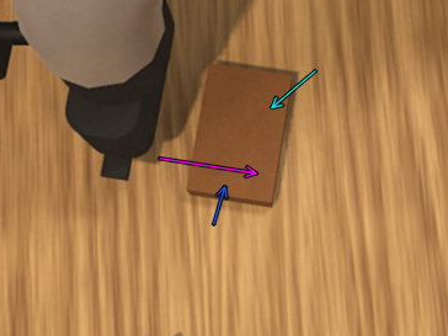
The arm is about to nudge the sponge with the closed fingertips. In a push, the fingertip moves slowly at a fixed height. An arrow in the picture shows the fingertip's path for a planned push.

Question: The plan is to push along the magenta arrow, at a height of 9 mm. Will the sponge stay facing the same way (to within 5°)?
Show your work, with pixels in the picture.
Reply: The push goes from (159, 158) to (256, 173).
In the picture, it goes mostly right.
The center of mass is at (240, 135).
The push's line passes below the center of mass.
Pushing right, below the center of mass, turns it counterclockwise.
Answer: No.
